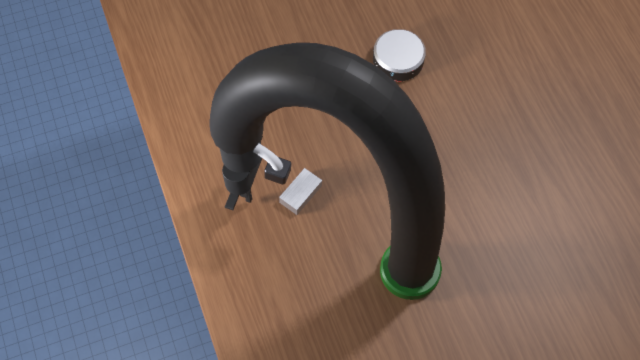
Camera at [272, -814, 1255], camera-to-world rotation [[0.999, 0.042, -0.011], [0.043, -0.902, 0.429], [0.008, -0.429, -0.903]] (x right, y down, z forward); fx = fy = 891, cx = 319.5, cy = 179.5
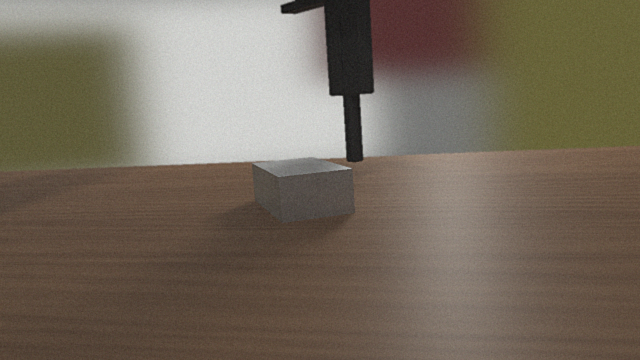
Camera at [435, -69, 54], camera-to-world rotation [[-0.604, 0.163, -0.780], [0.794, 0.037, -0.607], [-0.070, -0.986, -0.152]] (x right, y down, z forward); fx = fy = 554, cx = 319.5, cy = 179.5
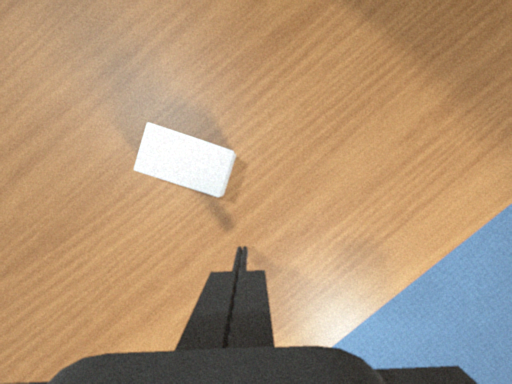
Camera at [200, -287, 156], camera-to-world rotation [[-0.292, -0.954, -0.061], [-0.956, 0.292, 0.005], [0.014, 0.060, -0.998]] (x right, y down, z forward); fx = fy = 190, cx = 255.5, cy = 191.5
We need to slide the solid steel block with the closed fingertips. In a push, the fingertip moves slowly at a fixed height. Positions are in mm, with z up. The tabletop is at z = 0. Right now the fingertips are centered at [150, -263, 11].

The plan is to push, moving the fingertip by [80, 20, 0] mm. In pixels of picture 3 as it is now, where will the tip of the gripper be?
[186, 160]

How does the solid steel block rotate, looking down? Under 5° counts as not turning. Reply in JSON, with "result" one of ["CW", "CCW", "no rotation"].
{"result": "CCW"}

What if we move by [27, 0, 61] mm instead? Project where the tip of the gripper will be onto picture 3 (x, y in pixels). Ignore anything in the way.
[217, 245]

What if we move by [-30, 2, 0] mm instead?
[251, 287]
